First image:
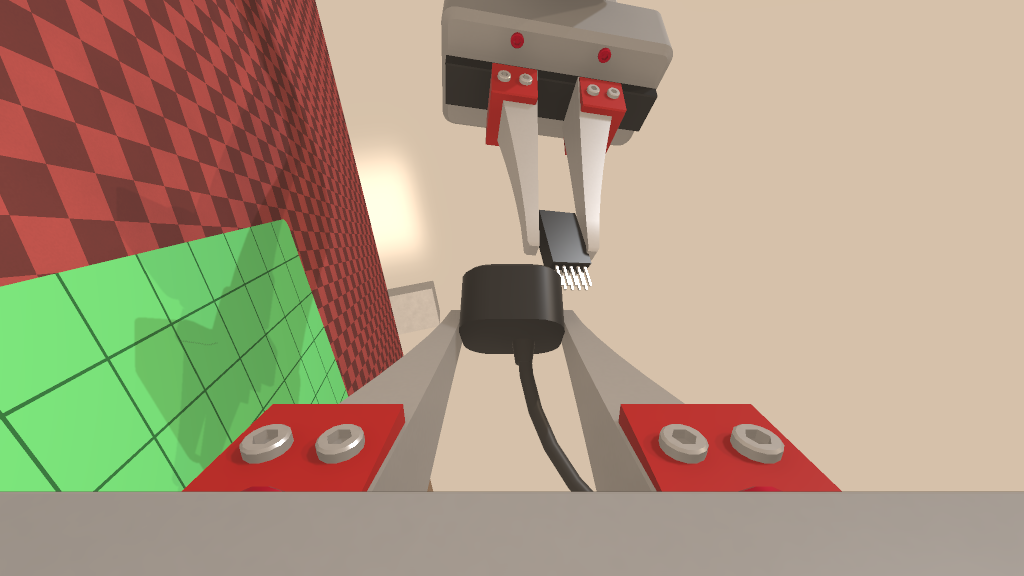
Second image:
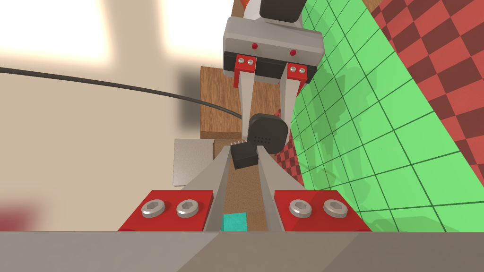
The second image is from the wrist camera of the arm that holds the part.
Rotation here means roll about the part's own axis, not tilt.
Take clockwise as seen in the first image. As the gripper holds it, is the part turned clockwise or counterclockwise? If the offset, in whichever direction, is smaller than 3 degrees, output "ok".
Clockwise

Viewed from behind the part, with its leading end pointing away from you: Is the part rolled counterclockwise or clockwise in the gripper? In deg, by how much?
Counterclockwise, 10 degrees

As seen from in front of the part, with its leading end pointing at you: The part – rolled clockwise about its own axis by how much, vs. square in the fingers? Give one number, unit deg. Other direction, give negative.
10

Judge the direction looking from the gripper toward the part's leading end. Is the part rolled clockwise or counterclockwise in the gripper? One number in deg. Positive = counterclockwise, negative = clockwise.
10

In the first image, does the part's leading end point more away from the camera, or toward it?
Toward
